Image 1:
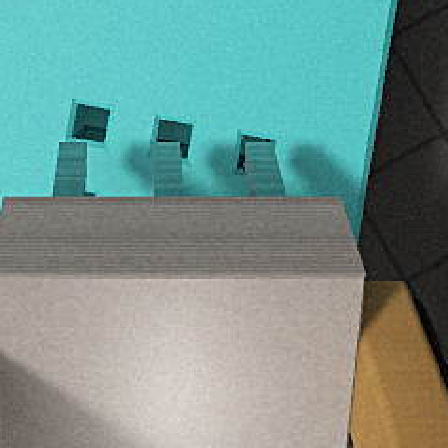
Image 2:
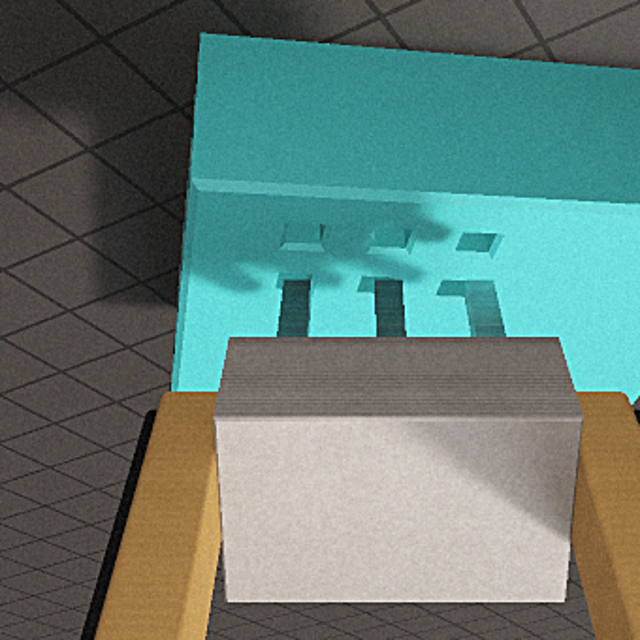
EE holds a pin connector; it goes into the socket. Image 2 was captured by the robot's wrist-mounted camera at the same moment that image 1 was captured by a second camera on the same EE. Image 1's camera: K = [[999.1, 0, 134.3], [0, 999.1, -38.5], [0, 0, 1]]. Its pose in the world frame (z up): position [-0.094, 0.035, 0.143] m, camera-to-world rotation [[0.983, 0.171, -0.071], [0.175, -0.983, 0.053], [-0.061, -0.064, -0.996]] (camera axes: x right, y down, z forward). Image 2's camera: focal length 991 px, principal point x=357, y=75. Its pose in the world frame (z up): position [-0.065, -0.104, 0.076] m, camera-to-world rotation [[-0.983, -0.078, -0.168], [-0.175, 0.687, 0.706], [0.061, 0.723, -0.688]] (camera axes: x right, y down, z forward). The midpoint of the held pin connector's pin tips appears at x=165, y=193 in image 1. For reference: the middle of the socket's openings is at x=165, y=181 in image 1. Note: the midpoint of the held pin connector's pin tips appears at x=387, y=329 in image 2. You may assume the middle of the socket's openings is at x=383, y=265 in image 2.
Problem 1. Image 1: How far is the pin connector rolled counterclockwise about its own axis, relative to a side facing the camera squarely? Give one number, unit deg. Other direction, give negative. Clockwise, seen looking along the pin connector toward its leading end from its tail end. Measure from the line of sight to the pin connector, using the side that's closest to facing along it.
-3.1
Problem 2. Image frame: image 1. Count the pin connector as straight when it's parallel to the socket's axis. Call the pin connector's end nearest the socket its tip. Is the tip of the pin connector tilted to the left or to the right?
The tip is tilted to the left.
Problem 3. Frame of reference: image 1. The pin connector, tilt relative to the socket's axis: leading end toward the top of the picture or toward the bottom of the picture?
up
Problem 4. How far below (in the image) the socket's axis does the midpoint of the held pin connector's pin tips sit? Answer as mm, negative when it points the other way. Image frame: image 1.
0.0
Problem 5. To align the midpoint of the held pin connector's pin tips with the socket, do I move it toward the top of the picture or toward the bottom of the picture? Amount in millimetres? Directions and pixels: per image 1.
0.0 mm
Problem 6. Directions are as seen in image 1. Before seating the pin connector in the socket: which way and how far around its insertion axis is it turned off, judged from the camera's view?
counterclockwise 9.3°
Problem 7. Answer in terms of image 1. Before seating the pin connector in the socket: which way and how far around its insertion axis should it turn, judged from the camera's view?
clockwise 9.3°
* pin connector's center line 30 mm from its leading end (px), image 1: x=173, y=360
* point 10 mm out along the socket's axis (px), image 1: x=163, y=193
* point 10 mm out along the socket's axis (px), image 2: x=389, y=329
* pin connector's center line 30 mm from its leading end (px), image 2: x=395, y=499
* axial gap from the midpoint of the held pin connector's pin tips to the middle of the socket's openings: 9.9 mm
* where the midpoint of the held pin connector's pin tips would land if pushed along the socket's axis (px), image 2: x=382, y=265
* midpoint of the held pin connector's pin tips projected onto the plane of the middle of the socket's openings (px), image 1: x=167, y=181
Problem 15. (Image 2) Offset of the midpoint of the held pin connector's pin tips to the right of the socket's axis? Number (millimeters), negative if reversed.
-0.3
